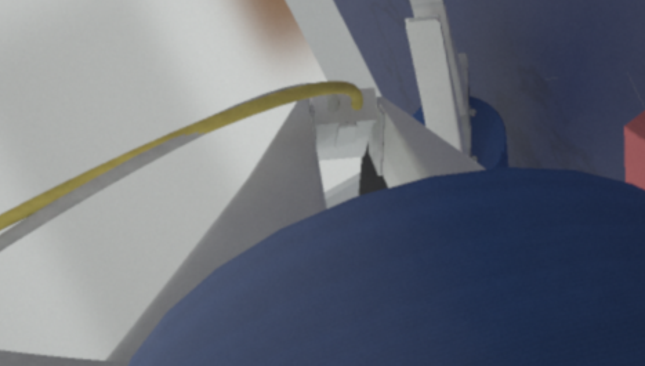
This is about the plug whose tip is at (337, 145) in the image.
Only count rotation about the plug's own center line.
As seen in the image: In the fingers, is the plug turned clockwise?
No

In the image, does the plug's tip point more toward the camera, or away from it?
Away
